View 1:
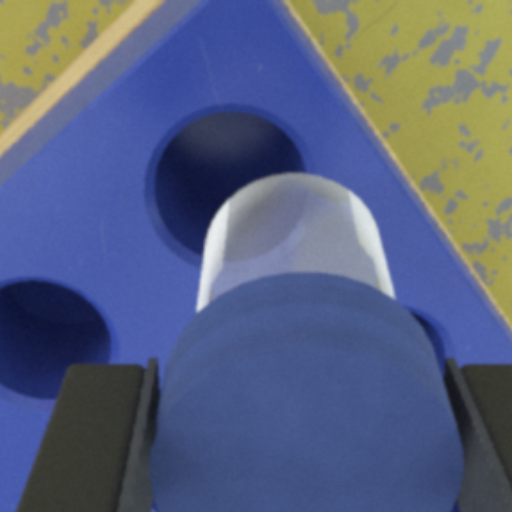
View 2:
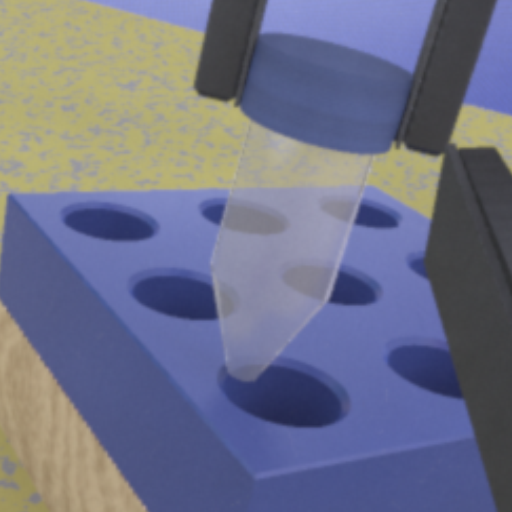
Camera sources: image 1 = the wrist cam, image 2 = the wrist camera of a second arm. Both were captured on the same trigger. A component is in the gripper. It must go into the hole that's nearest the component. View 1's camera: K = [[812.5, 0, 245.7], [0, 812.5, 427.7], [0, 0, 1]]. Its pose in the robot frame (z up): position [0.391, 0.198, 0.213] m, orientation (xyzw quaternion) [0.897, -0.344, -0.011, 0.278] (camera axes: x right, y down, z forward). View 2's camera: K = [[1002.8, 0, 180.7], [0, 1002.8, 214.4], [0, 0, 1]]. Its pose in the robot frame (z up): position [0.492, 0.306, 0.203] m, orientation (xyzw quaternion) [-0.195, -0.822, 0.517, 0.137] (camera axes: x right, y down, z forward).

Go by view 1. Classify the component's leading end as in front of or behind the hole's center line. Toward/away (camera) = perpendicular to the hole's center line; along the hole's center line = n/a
Behind
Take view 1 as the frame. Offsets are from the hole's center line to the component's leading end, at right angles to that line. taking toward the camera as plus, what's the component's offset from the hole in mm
-2 mm
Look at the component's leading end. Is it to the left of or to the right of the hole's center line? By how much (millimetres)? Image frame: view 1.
Right, 10 mm
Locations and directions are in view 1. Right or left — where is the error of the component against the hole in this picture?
Right
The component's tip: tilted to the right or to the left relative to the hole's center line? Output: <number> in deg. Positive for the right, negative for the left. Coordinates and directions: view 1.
+4.0
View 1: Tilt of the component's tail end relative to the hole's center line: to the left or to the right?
Left
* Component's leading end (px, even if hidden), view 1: (289, 197)
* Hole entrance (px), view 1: (231, 194)
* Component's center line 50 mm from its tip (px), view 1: (298, 357)
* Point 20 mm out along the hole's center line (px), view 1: (236, 242)
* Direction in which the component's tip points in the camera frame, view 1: [0.02, -0.61, 0.79]
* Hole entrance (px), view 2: (283, 389)
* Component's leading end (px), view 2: (241, 373)
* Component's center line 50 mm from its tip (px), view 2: (304, 163)
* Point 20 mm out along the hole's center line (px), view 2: (302, 308)
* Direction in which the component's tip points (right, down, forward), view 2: [-0.23, 0.91, 0.34]
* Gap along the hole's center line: 1 mm
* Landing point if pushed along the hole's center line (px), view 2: (240, 378)
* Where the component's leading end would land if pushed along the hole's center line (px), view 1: (288, 195)
